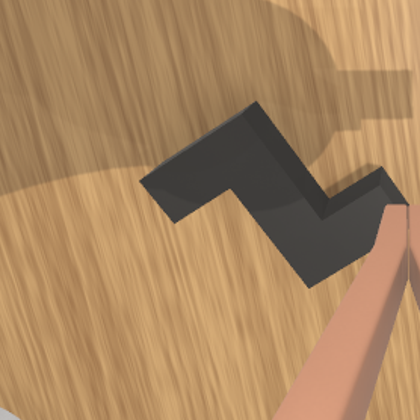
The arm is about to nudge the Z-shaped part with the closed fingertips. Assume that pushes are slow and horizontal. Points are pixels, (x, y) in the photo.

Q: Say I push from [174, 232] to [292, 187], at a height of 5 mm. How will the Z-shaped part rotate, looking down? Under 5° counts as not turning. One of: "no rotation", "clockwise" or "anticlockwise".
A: no rotation
